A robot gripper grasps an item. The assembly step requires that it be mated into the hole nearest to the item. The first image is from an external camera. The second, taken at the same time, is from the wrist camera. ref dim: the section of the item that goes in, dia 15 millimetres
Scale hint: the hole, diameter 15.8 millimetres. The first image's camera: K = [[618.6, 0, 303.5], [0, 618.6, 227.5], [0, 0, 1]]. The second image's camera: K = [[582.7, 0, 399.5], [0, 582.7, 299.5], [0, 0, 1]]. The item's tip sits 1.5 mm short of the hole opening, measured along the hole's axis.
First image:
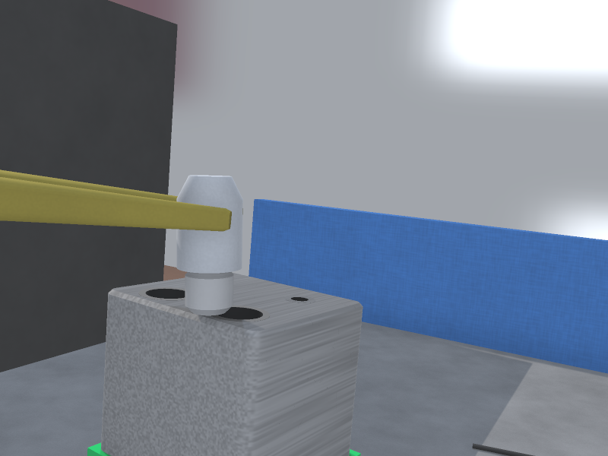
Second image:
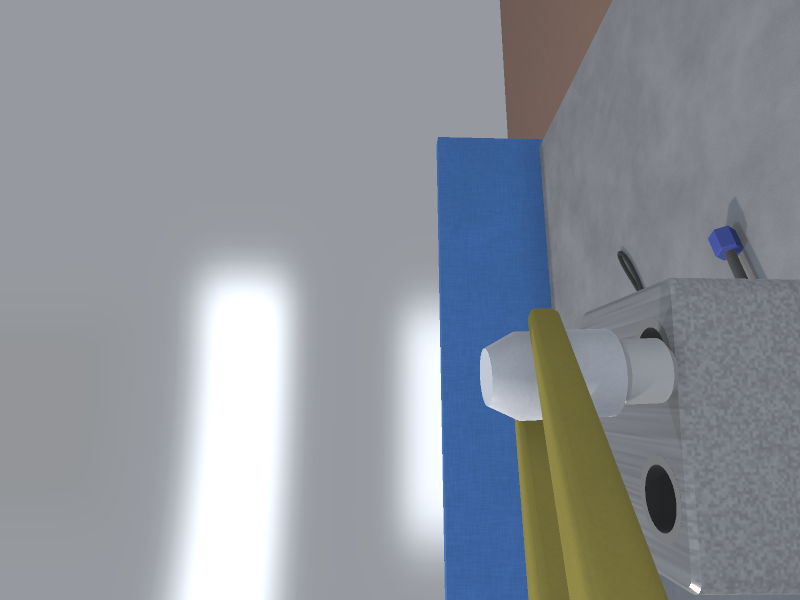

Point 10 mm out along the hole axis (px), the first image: (240,283)
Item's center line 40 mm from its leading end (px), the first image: (210,183)
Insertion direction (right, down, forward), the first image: [-0.08, 0.99, 0.11]
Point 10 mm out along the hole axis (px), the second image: (611,358)
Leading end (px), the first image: (209,311)
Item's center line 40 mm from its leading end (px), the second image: (496,376)
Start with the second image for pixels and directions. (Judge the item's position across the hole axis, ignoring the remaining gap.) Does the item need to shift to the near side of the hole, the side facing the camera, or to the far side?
far
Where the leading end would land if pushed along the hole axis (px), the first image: (208,316)
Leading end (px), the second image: (666,369)
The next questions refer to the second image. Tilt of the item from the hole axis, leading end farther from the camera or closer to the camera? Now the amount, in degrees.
Farther, 1.8 degrees
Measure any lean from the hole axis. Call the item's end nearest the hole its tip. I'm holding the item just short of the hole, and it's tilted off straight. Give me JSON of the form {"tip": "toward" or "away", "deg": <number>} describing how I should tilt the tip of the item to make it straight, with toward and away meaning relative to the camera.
{"tip": "toward", "deg": 1.8}
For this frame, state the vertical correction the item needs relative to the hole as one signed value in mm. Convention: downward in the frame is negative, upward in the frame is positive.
+2.6 mm
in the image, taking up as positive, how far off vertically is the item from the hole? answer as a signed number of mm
-2.6 mm
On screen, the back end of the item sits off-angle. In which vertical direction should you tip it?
Up
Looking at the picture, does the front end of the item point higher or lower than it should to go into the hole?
higher
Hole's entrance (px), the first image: (238,313)
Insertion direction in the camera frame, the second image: [1.00, 0.01, 0.04]
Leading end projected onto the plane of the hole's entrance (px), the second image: (672,369)
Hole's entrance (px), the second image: (650,358)
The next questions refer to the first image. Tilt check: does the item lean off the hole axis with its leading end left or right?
Right
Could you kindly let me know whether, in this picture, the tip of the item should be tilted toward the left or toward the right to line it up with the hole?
The tip should be tilted toward the left.
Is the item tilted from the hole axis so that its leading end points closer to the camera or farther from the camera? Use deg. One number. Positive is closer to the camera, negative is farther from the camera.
0.6
